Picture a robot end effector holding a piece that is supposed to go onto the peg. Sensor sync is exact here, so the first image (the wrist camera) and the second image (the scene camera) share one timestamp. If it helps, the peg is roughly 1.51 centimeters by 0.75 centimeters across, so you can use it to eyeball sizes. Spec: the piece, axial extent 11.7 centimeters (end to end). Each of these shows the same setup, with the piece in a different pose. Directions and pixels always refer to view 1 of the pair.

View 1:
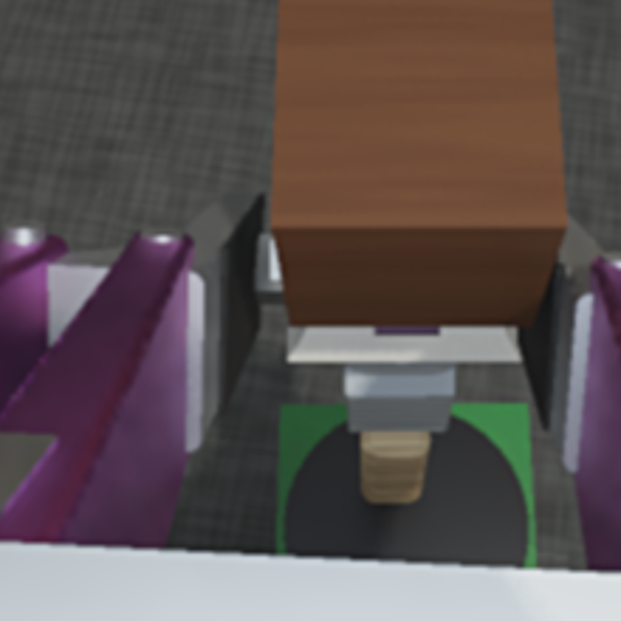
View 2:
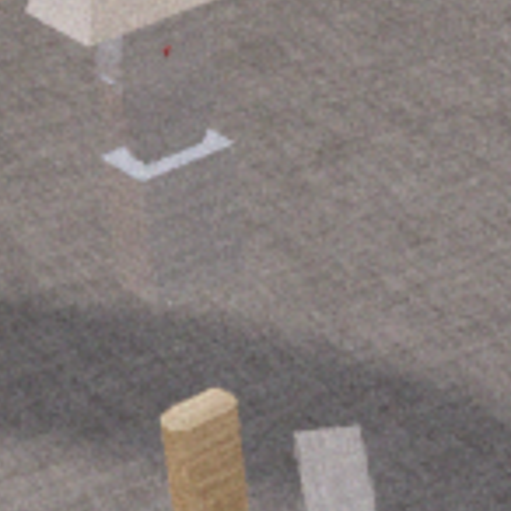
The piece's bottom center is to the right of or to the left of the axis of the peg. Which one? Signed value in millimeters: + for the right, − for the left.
-0.2
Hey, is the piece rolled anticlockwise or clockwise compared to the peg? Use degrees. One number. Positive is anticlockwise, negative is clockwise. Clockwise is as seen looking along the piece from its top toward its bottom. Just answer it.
0
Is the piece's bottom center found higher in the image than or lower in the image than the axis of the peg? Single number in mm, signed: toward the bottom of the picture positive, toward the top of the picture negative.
-0.1
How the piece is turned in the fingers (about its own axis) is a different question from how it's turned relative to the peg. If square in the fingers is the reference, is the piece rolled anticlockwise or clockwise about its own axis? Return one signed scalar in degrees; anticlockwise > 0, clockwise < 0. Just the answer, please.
+3
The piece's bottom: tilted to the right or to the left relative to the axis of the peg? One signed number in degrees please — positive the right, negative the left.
0
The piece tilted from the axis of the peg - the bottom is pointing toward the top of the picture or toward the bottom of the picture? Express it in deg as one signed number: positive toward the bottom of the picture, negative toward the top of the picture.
0

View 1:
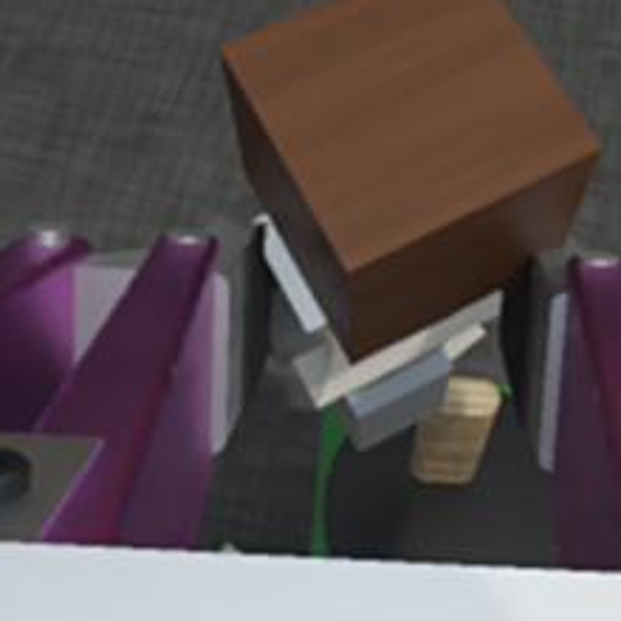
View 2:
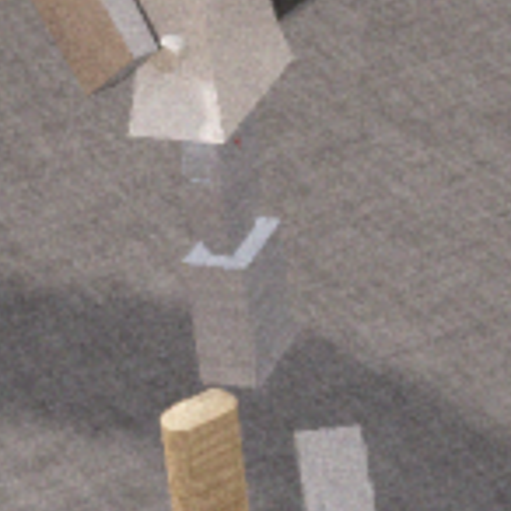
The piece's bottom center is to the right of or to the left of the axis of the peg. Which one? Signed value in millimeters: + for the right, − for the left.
-13.9
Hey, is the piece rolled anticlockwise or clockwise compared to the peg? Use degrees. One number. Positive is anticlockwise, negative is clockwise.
+32
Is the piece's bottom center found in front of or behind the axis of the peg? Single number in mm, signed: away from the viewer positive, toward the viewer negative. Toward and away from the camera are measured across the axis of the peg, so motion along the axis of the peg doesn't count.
-5.6
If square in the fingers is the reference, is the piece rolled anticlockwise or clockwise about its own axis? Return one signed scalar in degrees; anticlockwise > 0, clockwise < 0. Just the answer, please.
+31
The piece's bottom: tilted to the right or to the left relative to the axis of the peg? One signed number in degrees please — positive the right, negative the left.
+1
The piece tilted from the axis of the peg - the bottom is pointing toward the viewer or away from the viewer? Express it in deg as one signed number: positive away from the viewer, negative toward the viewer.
+3

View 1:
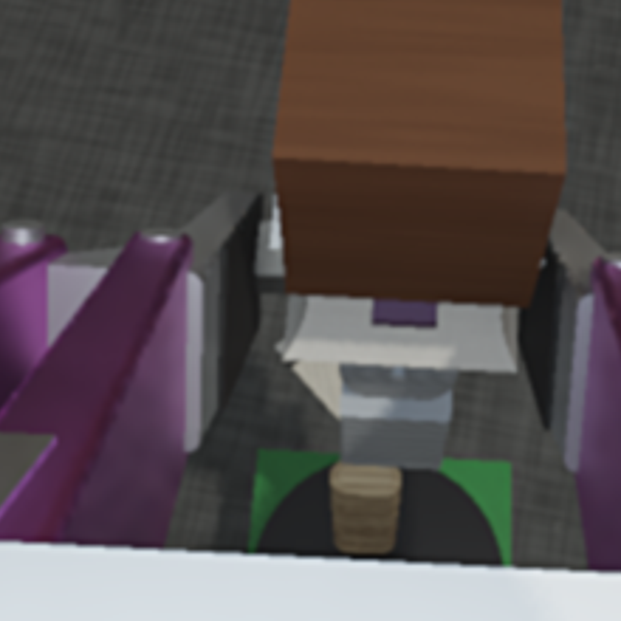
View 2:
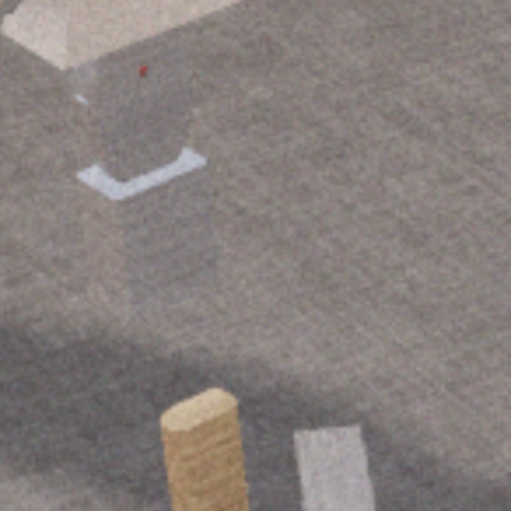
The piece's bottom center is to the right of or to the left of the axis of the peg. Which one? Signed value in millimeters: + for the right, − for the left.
+5.0
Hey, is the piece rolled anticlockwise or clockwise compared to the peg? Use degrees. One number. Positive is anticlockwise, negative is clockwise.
0
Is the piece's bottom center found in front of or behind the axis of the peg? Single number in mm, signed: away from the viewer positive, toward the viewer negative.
-0.7
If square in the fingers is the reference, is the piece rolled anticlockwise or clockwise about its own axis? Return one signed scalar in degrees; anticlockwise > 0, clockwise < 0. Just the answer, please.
0
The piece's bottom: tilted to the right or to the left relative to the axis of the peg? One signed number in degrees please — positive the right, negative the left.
0
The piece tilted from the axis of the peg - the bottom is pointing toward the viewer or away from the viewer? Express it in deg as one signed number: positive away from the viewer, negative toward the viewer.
-1

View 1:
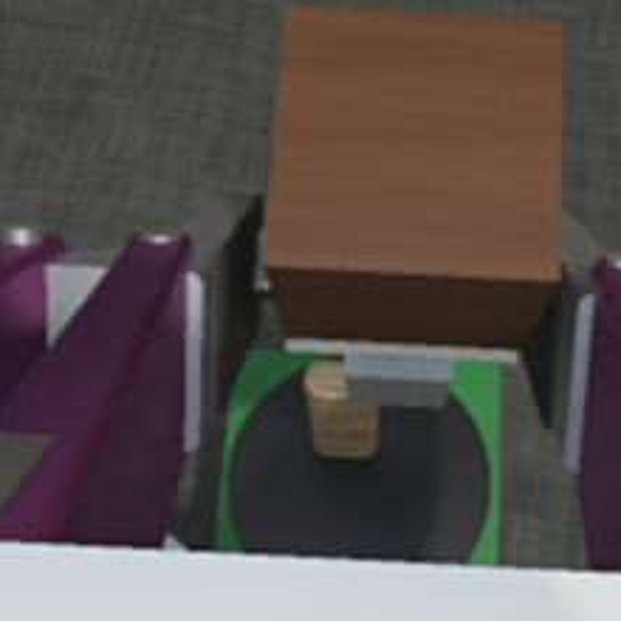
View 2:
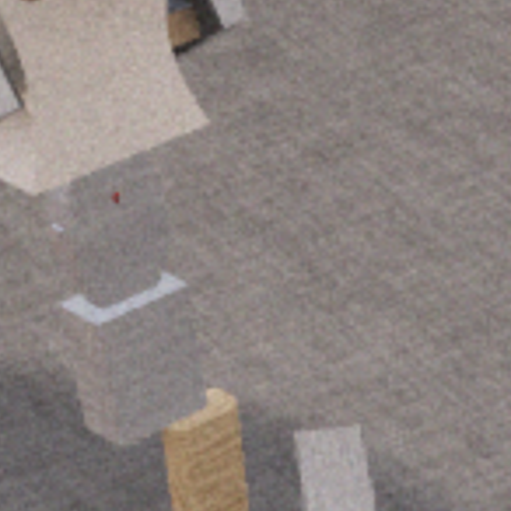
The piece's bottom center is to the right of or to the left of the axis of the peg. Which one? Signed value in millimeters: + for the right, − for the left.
+10.9
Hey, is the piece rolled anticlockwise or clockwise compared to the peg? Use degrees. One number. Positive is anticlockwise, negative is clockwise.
0
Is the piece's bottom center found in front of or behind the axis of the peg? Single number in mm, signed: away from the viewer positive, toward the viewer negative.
-0.4
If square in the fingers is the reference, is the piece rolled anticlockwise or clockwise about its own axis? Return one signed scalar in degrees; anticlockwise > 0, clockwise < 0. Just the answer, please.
0
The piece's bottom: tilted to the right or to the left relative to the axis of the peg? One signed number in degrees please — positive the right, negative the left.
0
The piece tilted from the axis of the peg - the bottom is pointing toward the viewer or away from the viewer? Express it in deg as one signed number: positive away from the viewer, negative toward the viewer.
+5

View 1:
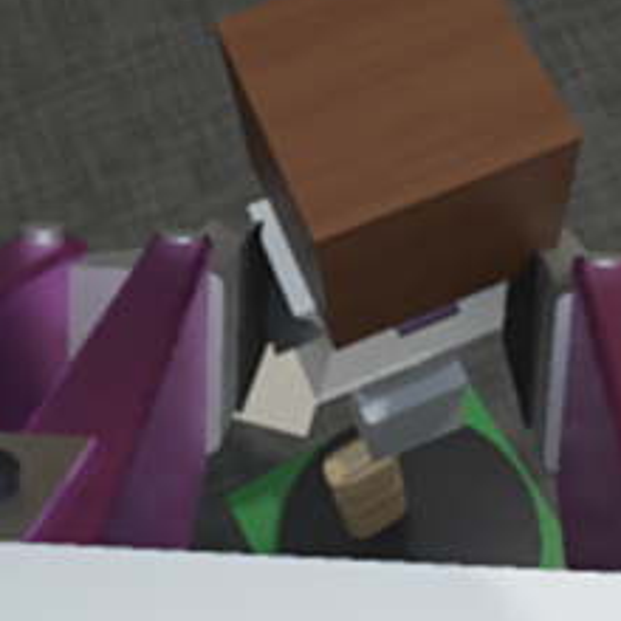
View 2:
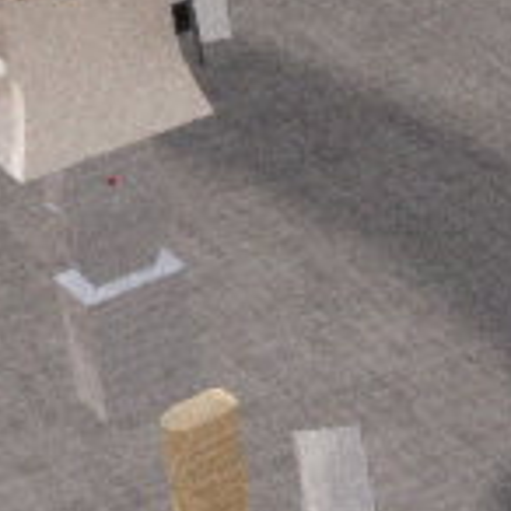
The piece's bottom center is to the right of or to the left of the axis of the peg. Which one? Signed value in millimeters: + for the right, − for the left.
+10.8
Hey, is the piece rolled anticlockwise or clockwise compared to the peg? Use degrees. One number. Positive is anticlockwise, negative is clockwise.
-6
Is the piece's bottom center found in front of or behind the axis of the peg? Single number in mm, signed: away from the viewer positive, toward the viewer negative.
+3.0
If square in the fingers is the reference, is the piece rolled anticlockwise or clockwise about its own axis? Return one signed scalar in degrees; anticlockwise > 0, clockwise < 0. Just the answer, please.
+26
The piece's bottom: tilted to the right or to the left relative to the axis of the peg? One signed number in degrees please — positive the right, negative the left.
-2
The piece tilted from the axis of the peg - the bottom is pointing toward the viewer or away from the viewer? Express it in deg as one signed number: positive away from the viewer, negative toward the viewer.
-1
